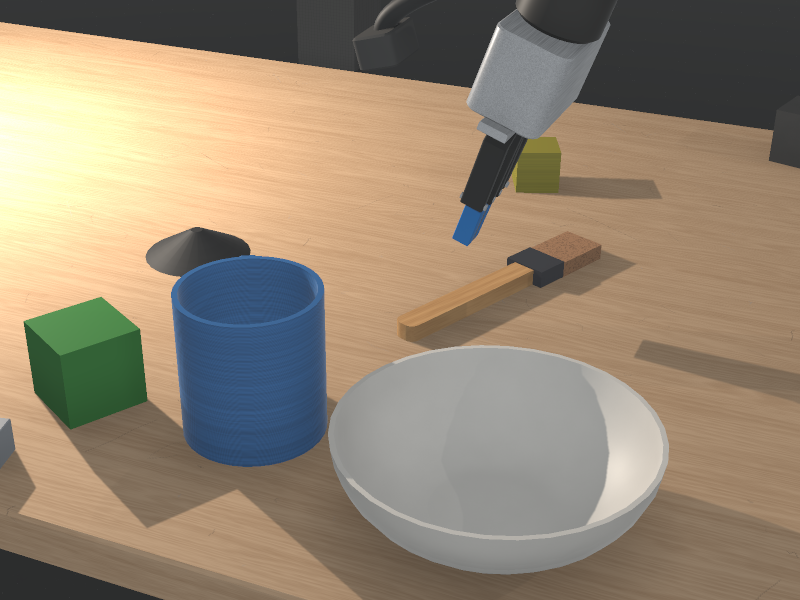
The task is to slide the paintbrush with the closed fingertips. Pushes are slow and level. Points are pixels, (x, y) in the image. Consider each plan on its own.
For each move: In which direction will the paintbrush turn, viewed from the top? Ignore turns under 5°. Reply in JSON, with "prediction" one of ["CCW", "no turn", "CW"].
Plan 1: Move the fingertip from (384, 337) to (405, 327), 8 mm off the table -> {"prediction": "no turn"}
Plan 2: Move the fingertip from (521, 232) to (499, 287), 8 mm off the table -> {"prediction": "no turn"}
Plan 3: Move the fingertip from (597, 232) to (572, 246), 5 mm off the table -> {"prediction": "no turn"}
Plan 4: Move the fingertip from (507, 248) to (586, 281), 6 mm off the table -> {"prediction": "CW"}
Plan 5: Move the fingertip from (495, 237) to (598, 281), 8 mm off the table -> {"prediction": "CW"}
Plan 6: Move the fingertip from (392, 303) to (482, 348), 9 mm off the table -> {"prediction": "CCW"}
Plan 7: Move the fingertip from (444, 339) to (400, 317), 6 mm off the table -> {"prediction": "CW"}
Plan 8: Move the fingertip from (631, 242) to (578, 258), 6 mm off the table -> {"prediction": "no turn"}
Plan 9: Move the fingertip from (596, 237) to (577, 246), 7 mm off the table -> {"prediction": "no turn"}
